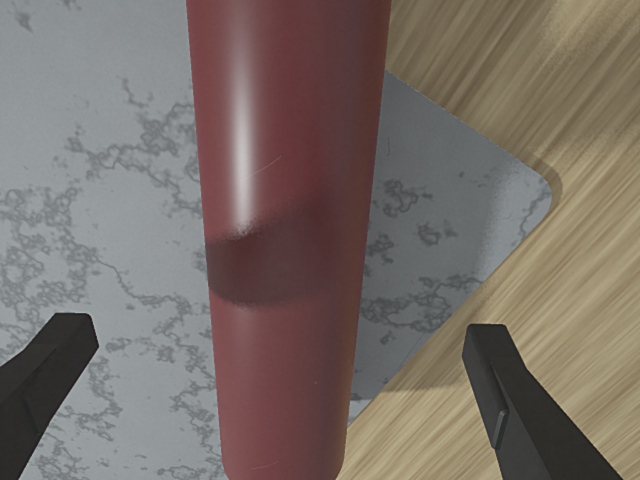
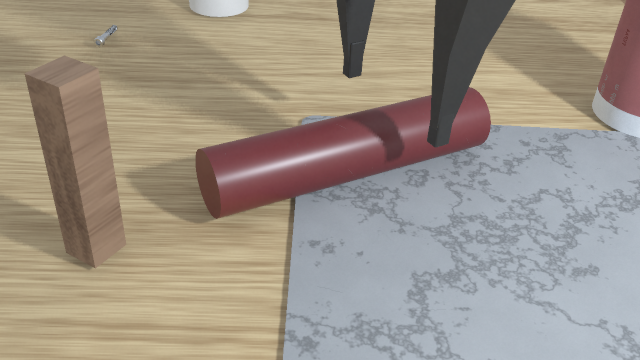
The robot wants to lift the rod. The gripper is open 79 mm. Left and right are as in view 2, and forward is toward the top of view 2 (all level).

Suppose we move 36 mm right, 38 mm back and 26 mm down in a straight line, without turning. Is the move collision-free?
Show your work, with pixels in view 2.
Path of the gripper's tip: (391, 106) to (455, 183)
Height above the table: 41 mm to 15 mm
After 28 mm, a finger hits the rod at (377, 110).
Answer: No.
